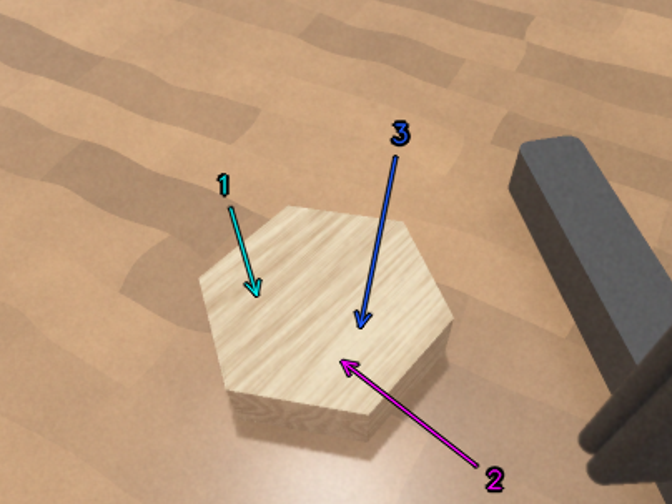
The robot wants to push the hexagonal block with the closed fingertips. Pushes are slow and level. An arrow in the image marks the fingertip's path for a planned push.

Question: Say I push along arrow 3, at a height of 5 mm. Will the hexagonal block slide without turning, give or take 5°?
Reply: No.
